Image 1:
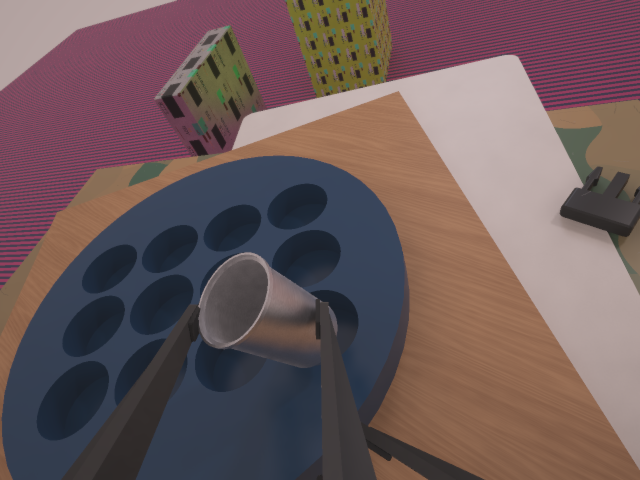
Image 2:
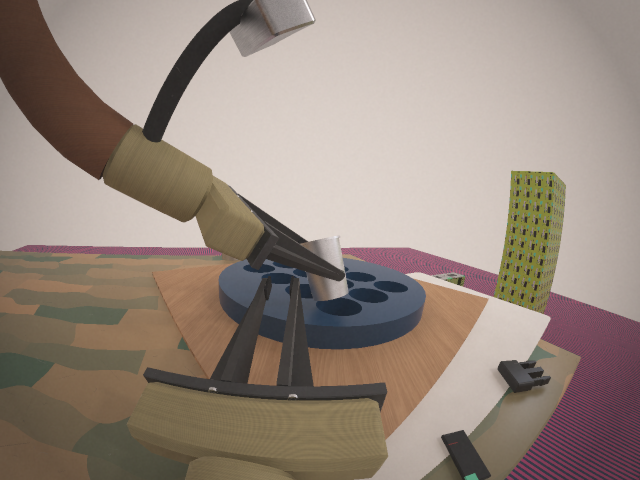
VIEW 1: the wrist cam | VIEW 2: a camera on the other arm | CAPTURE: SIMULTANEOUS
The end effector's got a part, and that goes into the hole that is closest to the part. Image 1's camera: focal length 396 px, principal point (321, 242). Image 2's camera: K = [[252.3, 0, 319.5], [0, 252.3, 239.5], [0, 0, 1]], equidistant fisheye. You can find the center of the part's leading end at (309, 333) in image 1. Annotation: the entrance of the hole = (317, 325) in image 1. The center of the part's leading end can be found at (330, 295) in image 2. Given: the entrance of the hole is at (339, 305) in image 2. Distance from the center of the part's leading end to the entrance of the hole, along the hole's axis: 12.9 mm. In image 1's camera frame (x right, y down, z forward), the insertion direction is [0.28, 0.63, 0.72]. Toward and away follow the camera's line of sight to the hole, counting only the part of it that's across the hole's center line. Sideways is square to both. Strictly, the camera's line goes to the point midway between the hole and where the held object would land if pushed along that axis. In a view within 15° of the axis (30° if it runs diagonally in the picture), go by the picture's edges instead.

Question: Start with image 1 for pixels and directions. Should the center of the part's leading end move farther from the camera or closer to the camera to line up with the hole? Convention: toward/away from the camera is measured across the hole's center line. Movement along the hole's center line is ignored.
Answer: Farther
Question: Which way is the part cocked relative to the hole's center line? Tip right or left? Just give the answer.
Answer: Right
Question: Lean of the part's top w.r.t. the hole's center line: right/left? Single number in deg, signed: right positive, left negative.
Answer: -20
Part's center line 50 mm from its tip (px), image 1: (241, 302)
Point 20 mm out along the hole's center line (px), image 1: (306, 307)
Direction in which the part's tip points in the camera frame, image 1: [0.57, 0.43, 0.70]
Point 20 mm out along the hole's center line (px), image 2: (341, 287)
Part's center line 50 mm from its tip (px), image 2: (319, 246)
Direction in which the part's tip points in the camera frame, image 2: [0.22, 0.98, -0.03]
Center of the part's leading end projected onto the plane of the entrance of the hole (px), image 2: (329, 307)
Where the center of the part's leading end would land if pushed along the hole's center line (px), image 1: (316, 344)
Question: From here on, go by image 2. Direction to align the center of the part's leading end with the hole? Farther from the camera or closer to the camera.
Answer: Farther
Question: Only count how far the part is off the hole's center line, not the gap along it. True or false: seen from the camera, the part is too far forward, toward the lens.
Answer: True
